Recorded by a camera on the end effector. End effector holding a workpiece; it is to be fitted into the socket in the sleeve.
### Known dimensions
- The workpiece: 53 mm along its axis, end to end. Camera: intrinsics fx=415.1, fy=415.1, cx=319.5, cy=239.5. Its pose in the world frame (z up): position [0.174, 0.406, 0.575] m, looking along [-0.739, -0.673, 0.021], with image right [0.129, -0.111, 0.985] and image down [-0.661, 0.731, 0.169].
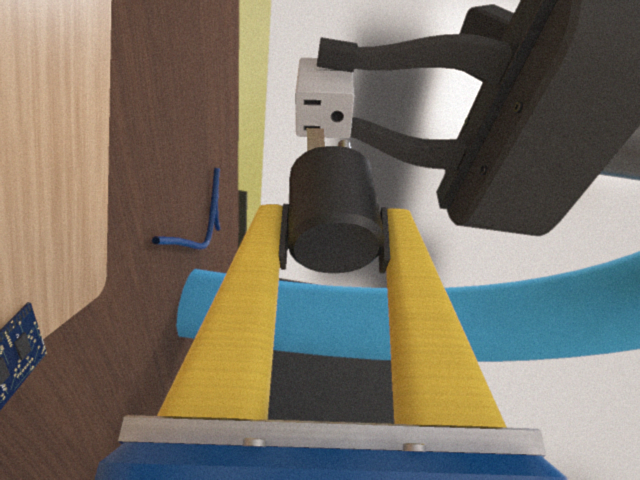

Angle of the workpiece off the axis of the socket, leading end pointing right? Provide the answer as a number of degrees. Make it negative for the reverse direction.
-3.0
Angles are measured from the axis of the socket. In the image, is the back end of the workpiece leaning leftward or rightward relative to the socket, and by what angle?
Rightward, 3.0°
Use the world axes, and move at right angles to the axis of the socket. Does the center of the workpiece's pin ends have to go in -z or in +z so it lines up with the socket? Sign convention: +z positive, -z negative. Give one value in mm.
-1.3
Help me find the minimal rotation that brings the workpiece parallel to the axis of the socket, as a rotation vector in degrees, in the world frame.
[-3, 0, 1]
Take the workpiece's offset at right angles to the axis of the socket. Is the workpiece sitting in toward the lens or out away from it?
in
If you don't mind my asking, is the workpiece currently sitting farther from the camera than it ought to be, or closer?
closer
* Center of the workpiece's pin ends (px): (328, 144)
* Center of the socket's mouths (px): (323, 116)
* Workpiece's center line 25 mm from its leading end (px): (331, 187)
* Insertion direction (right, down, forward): [0.02, -0.74, 0.67]
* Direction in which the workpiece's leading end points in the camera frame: [-0.03, -0.74, 0.67]
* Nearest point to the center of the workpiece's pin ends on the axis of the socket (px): (322, 156)
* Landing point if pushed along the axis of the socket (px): (328, 103)
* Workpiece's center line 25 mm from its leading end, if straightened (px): (327, 187)
